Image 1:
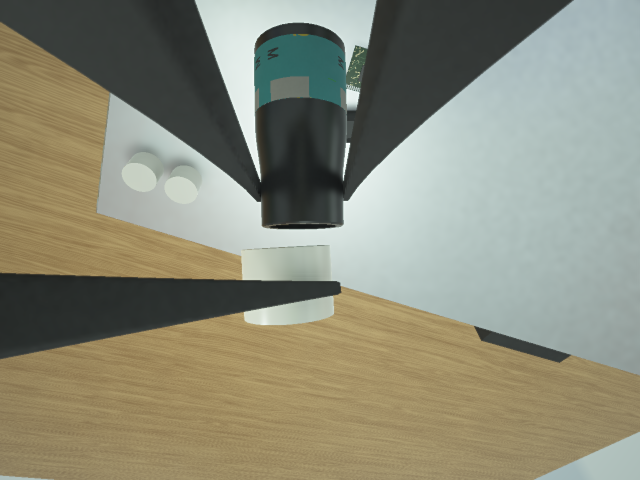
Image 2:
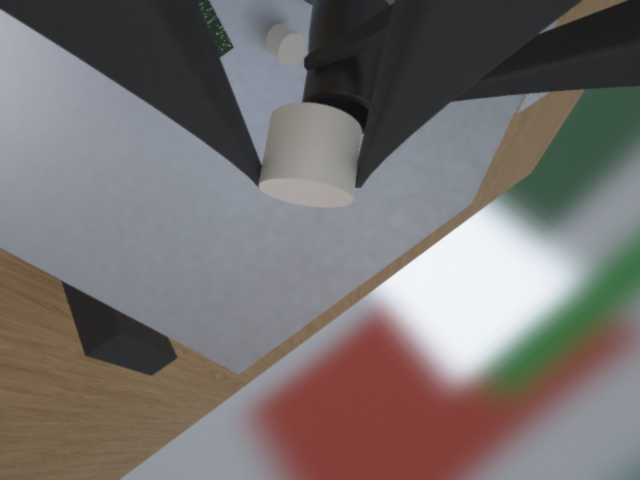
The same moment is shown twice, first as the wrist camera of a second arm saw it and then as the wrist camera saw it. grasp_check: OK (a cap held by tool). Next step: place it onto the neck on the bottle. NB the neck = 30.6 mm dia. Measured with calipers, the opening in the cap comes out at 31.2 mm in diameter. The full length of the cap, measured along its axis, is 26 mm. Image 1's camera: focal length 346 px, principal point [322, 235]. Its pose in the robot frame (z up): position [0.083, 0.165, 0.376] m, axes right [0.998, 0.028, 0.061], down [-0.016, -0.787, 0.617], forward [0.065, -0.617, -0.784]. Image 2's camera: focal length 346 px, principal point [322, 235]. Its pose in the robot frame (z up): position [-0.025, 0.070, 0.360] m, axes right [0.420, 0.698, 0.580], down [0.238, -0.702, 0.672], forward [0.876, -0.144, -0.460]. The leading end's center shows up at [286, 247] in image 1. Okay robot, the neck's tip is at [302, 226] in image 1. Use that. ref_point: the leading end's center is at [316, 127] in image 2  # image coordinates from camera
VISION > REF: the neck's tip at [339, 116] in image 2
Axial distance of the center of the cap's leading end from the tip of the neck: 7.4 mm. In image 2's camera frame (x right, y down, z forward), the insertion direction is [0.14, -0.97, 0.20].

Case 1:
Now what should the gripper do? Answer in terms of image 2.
Tilt the cap's rear end 2° nearer to the camera, pivoting on its leading end. Shift the cap 8.3 mm to the right and 2.9 mm further from the camera. Then push it straight on.
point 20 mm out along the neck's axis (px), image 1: [303, 280]
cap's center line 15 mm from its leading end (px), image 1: [288, 286]
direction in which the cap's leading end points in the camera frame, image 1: [-0.06, -1.00, 0.04]
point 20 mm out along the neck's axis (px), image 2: [332, 165]
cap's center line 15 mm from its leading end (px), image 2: [310, 165]
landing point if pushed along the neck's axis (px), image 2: [318, 109]
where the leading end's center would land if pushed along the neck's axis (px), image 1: [286, 228]
